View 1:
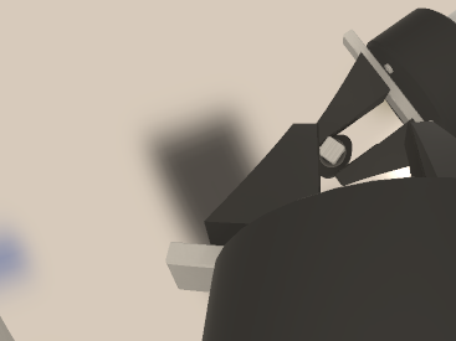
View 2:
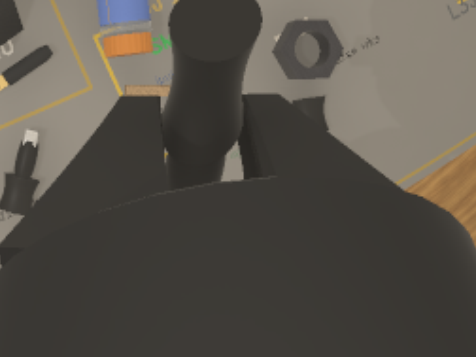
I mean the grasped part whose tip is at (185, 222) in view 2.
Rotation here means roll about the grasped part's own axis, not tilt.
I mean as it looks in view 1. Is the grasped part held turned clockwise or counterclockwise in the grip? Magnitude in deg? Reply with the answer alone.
Counterclockwise, 19°

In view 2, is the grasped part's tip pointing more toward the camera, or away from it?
Away

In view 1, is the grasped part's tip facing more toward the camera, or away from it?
Toward
